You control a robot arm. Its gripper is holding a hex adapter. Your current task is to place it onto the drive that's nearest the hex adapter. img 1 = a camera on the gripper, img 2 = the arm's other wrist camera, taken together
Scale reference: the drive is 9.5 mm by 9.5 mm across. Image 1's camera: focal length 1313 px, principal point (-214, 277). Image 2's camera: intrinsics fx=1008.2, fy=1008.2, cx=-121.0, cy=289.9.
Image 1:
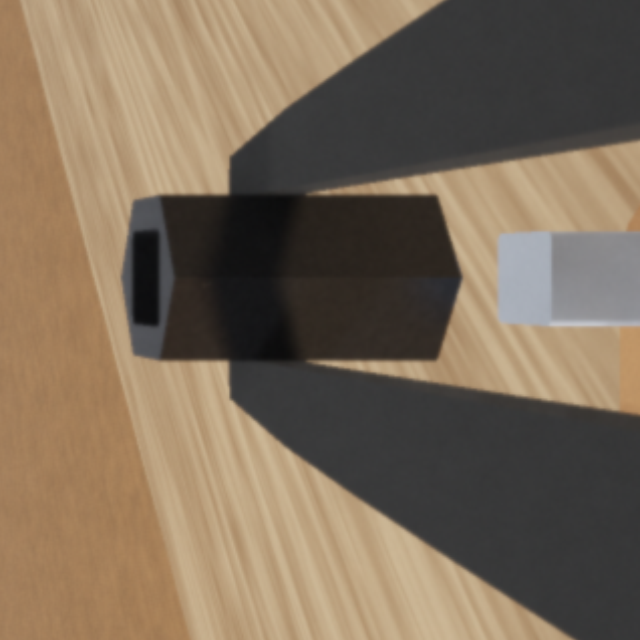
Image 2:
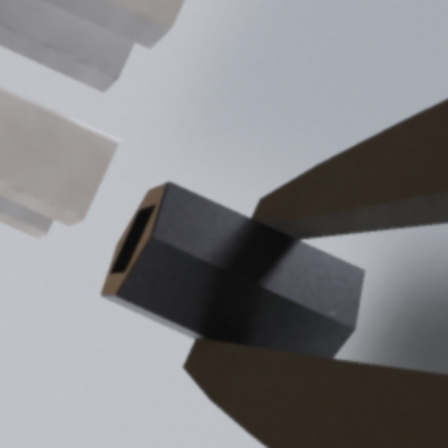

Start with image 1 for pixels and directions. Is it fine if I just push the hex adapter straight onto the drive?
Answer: Yes. It's lined up and straight, so slide it straight on.
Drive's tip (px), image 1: (523, 278)
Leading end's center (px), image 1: (416, 277)
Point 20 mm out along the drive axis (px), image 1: (330, 278)
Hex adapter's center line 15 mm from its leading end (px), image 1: (271, 277)
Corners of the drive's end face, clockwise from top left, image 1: (498, 233), (551, 230), (551, 326), (498, 322)
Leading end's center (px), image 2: (132, 240)
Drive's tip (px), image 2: (56, 204)
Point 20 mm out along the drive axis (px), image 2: (191, 266)
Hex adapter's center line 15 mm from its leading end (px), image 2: (234, 286)
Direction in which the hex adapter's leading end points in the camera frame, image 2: [-0.91, -0.42, 0.01]
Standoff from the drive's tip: 11 mm
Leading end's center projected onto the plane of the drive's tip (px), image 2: (56, 205)
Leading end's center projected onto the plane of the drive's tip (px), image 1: (524, 277)
